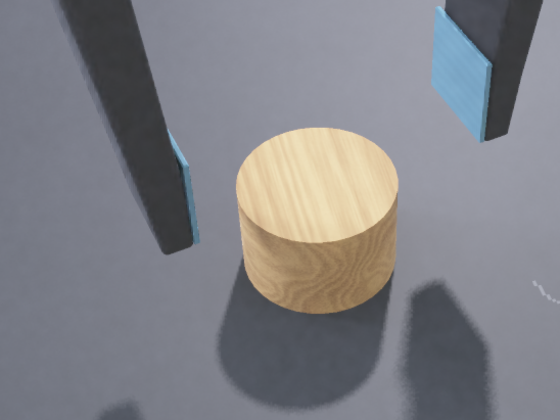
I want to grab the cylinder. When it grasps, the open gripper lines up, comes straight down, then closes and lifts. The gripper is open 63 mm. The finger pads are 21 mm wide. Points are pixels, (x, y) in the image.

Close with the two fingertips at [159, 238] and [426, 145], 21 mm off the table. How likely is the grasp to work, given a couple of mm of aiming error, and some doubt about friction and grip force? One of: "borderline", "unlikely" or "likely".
borderline
